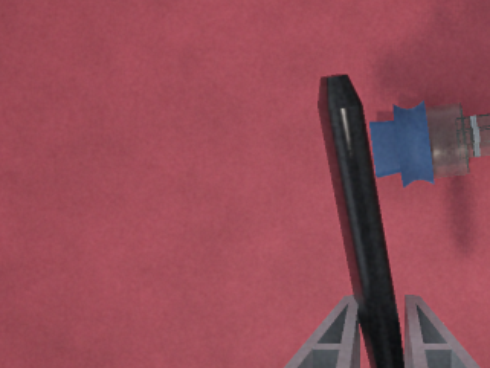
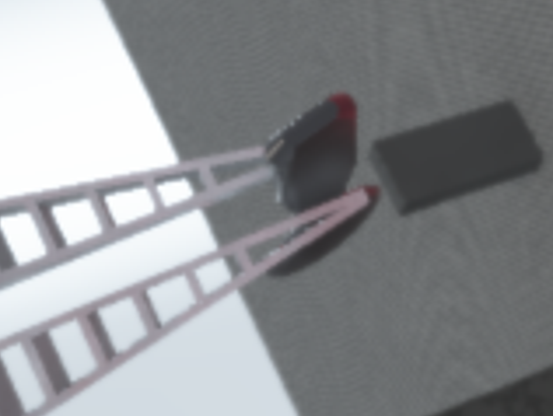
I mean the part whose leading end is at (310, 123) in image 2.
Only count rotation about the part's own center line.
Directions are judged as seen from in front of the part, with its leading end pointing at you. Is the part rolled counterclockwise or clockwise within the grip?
counterclockwise
